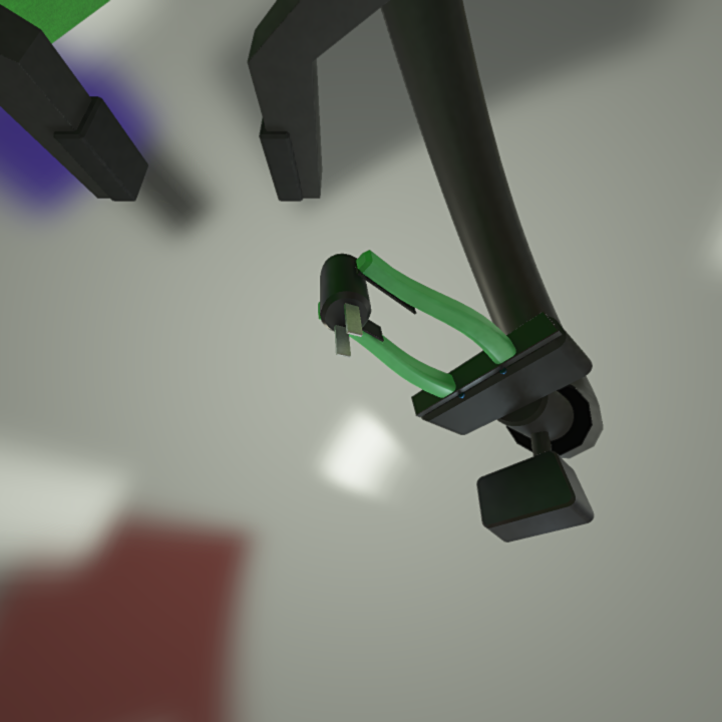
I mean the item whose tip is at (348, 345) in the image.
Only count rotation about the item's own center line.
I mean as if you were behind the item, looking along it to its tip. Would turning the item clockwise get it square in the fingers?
no
